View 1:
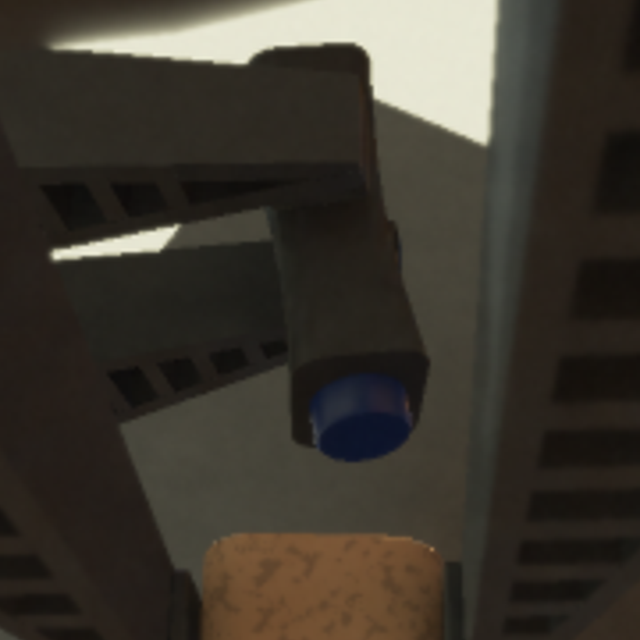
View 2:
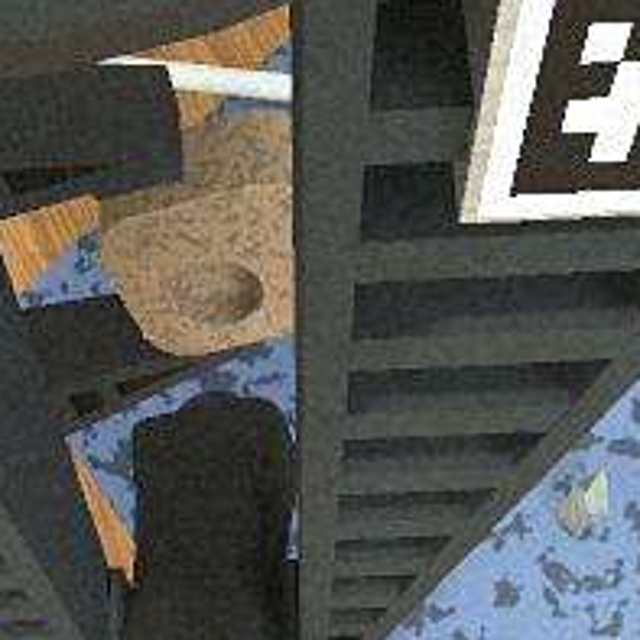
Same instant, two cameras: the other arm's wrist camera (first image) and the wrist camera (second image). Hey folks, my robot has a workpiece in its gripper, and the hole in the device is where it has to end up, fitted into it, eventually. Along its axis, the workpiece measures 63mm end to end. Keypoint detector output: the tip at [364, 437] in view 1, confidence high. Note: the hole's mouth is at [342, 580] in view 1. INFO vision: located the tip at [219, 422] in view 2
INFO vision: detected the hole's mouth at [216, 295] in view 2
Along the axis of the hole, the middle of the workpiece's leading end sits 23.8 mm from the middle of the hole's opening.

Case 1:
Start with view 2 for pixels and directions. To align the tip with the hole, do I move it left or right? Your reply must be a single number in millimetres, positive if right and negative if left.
-0.2
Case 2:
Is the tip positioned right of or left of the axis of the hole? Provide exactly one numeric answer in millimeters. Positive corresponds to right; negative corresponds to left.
0.2
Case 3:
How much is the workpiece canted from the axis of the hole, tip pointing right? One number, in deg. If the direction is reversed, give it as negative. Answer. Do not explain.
3.2
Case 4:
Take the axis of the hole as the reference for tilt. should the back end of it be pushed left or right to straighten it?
right
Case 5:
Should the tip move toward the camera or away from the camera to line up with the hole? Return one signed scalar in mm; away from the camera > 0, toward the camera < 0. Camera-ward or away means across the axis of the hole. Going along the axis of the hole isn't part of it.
-3.4
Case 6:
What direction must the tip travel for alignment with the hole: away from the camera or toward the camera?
Toward
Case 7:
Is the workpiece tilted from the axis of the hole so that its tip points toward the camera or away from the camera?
Away
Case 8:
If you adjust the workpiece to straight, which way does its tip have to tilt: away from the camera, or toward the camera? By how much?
Toward the camera, 8.1 degrees
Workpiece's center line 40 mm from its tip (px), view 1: [327, 223]
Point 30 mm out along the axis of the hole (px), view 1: [343, 405]
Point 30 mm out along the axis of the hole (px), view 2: [218, 442]
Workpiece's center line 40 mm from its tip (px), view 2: [207, 620]
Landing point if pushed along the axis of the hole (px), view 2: [218, 309]
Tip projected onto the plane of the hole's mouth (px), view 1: [364, 578]
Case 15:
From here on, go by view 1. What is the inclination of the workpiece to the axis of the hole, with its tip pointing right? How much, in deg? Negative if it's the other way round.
8.7
